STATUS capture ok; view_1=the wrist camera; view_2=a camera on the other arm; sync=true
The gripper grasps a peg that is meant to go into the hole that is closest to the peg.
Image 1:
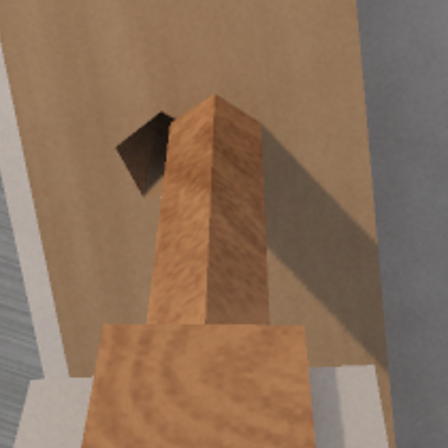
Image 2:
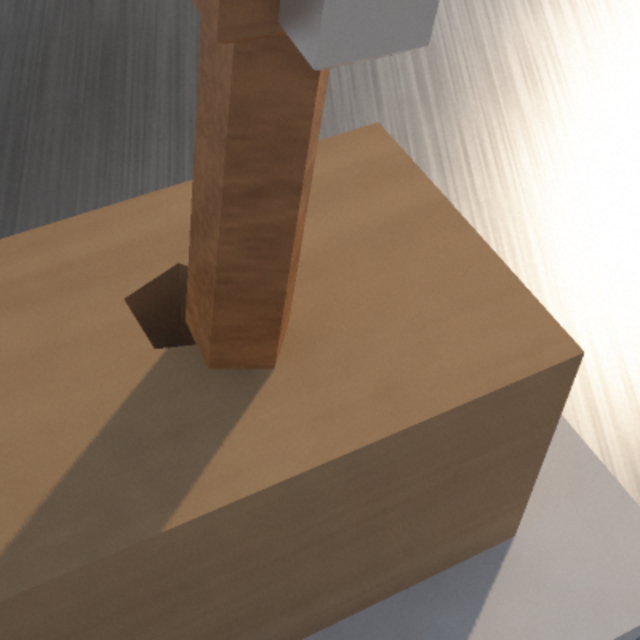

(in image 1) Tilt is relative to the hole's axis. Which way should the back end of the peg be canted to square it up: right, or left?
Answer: It should be canted left.
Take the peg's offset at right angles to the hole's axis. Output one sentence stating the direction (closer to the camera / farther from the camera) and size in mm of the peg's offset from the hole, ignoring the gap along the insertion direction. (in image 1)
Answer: The peg is 4.5 mm closer to the camera.
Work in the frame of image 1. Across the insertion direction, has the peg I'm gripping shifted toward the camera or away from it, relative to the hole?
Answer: It has shifted toward the camera.
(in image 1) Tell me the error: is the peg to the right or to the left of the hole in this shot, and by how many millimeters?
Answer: To the right, 5.4 millimeters
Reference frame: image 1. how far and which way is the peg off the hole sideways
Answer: 5.4 mm right
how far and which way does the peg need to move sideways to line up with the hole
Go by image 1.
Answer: 5.4 mm left
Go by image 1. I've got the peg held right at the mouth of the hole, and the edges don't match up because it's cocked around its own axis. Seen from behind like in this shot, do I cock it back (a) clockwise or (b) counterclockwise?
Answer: b
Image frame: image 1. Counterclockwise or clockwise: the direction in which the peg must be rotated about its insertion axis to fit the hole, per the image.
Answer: counterclockwise
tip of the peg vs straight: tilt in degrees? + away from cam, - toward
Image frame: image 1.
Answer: +3.4°
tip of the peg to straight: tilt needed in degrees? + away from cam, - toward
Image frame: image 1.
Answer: -3.4°
